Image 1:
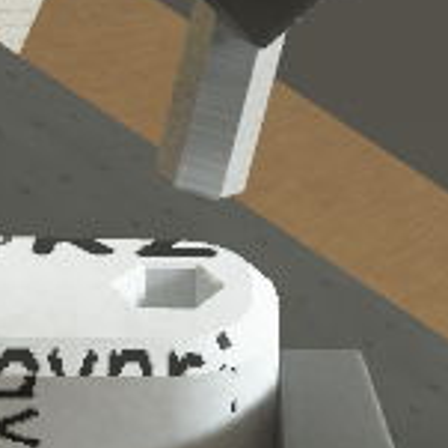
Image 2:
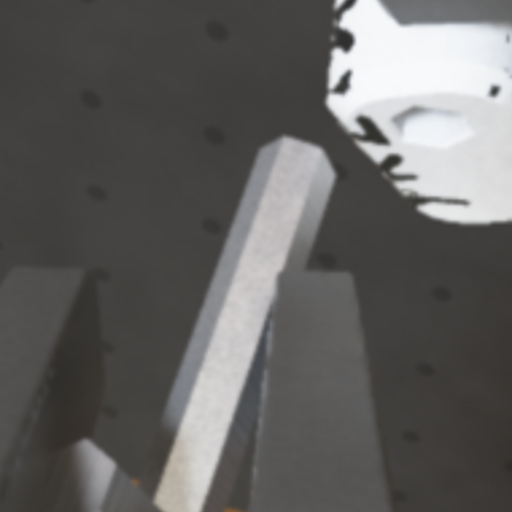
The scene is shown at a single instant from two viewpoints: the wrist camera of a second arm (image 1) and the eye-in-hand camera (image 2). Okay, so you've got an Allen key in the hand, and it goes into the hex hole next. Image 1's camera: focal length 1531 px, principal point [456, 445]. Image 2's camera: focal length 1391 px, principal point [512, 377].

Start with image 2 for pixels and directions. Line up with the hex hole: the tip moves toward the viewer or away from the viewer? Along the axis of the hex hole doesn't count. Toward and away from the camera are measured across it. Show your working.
Image 2: tip at [299, 158], hex hole at [430, 127]
Image 1: tip at [198, 184], hex hole at [168, 285]
Let g be the gap along the axis, d the offset away from image 2's camera, and s the offset to the right in image 2
s ≈ -11.4 mm
In image 2 it looks 3.6 mm out along the axis: 0.89 g + 0.45 d + 0.02 s = 3.6
In image 1 it looks 2.5 mm across the axis (right is positive): -0.89 d - 0.46 s = 2.5
Solving: g = 2.7 mm, d = 3.1 mm
Answer: toward

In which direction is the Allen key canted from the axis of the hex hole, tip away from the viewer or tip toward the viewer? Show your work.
If it were straight, the Allen key would be seen about 65° from end-on
It's seen about 55° from end-on
Its tail end leans 65 - 55 = 10° toward the viewer, so its tip points away from the viewer
Answer: away

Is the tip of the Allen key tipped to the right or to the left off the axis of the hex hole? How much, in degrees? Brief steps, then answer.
Tip at [299, 158]
30 mm back along its center line: [197, 453]
If it were straight, that would be at [269, 485]
The difference has a component of 70.1 px to the left
At about 12.51 px/mm, that's 70.1 / 12.51 = 5.6 mm
Its tail end leans asin(5.6 / 30) = 11° that way, so its tip points to the right
Answer: right, 11°

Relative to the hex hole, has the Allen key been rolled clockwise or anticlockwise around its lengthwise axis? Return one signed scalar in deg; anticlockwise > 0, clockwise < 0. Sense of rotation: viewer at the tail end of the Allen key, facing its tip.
-2
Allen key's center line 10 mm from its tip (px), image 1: [229, 59]
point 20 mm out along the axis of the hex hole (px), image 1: [160, 7]
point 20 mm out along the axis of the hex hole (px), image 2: [417, 340]
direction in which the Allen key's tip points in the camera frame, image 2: [0.20, -0.86, 0.48]
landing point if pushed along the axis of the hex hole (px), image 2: [302, 130]
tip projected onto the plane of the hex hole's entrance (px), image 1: [198, 217]
